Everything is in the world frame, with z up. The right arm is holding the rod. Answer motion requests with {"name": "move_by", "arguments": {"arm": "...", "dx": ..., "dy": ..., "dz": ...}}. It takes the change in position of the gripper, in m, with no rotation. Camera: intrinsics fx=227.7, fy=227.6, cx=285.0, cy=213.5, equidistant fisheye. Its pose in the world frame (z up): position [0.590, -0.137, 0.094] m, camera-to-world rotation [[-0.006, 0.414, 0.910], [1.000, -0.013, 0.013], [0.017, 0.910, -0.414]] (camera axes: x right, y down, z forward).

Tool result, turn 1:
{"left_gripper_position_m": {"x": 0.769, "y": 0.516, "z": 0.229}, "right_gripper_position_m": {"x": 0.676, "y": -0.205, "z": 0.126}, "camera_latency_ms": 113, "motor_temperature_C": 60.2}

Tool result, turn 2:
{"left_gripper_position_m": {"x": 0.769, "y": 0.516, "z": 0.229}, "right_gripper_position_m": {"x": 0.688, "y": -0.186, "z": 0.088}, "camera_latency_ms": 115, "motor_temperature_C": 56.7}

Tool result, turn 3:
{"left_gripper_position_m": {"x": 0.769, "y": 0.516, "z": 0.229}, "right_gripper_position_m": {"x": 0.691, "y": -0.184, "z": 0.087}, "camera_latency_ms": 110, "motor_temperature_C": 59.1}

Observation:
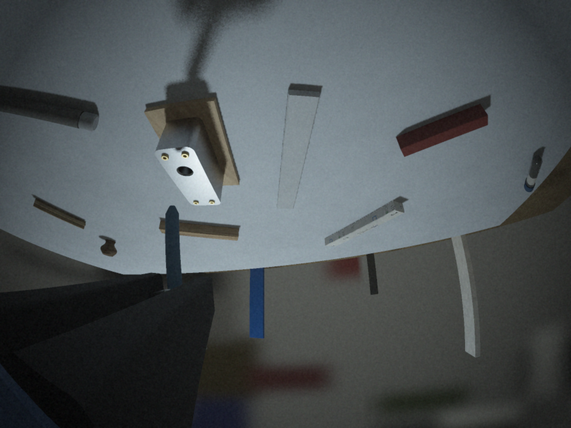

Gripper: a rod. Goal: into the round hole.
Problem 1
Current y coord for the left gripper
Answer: 0.516 m

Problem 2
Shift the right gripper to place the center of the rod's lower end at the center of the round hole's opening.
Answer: {"name": "move_by", "arguments": {"arm": "right", "dx": -0.001, "dy": 0.003, "dz": -0.021}}

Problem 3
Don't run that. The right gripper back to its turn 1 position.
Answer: {"name": "move_by", "arguments": {"arm": "right", "dx": -0.015, "dy": -0.021, "dz": 0.039}}
